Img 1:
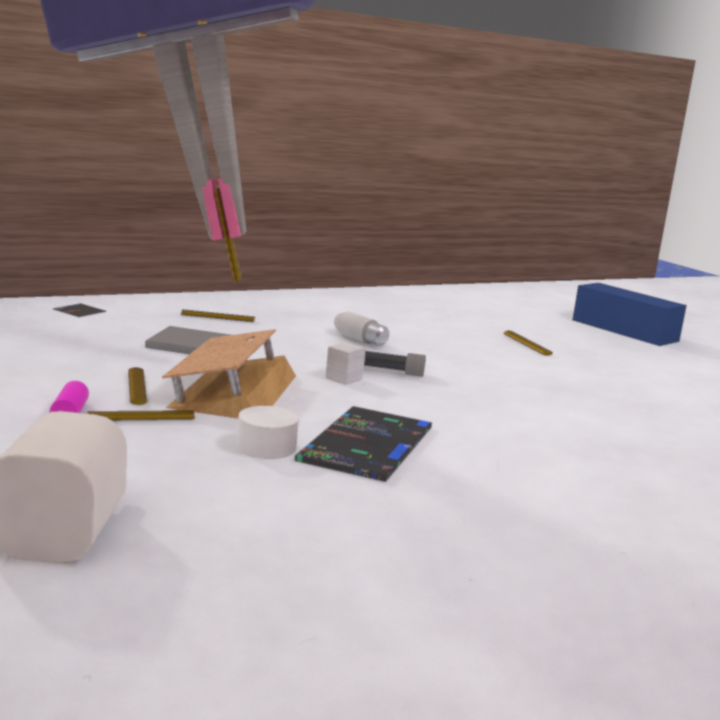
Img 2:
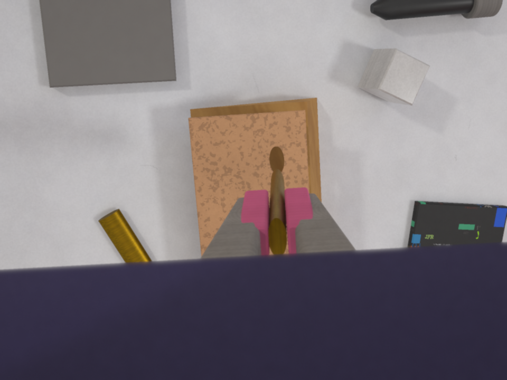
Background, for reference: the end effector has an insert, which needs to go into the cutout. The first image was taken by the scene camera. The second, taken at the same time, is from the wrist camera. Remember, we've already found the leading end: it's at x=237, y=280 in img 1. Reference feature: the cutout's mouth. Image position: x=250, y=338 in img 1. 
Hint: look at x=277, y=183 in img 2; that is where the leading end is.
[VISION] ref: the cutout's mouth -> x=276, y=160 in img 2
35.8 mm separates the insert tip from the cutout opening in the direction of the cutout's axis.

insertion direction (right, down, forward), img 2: [0.04, -0.24, 0.97]
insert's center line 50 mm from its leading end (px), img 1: x=219, y=195
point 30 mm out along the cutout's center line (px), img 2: x=277, y=178
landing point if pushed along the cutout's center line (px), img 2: x=277, y=161
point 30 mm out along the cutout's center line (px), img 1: x=239, y=289
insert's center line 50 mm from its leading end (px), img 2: x=277, y=232
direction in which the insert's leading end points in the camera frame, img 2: [0.04, -0.24, 0.97]
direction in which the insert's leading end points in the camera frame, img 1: [0.18, 0.95, 0.24]
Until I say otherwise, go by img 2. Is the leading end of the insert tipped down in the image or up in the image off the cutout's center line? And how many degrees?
0°
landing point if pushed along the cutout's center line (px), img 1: x=250, y=338
